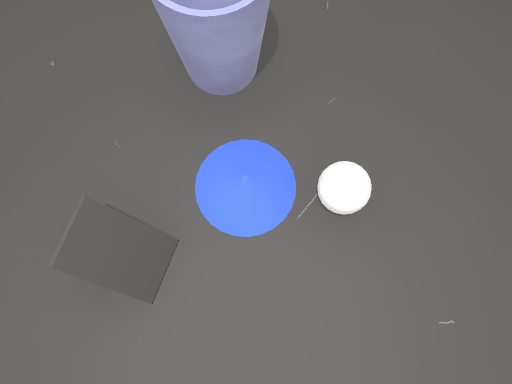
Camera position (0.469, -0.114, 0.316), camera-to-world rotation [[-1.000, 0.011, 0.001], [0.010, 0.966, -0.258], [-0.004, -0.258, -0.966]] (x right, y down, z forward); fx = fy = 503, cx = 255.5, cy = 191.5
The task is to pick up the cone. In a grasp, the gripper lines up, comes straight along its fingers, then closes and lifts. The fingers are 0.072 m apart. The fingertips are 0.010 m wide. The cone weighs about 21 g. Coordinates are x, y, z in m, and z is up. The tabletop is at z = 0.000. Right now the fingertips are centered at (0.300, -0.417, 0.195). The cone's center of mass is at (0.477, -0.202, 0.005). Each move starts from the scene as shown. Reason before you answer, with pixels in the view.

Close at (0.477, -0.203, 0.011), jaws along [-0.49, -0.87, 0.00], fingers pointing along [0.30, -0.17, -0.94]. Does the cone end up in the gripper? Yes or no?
Open fingertips: (215, 229) and (271, 133)
Their height above the table: 0.011 m
Way in: clear.
The fingers overlap it by 0.008 m from their tips.
They meet a corner or a slope.
That's too steep for friction to hold.
Answer: No

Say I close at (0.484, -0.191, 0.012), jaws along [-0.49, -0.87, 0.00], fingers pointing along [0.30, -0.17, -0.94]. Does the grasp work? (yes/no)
Open fingertips: (203, 248) and (259, 150)
Their height above the table: 0.012 m
Way in: clear.
The fingers overlap it by 0.008 m from their tips.
They meet a corner or a slope.
That's too steep for friction to hold.
Answer: no
